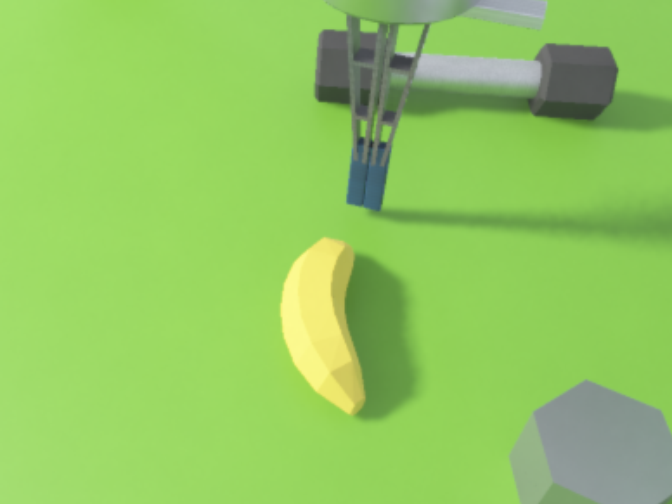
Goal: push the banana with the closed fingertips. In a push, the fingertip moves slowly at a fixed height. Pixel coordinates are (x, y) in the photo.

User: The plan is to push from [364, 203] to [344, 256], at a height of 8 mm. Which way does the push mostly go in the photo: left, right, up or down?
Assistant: down

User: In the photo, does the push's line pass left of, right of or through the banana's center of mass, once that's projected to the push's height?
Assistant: Through it

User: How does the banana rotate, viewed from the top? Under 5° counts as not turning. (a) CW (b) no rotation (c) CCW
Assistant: b
